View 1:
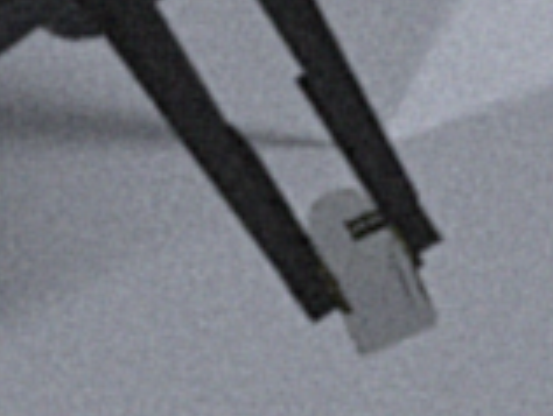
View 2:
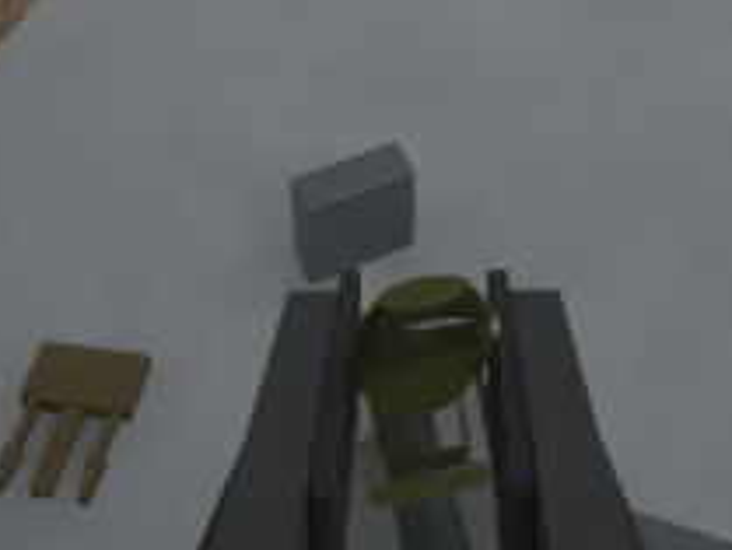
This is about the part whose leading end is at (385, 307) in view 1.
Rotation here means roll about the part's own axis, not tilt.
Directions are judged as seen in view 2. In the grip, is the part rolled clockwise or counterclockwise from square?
Counterclockwise
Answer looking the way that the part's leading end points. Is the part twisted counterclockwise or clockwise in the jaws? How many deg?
10° counterclockwise
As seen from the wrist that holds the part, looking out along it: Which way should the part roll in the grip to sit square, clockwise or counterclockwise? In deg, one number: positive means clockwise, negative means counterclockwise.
10
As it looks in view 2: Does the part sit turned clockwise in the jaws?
No
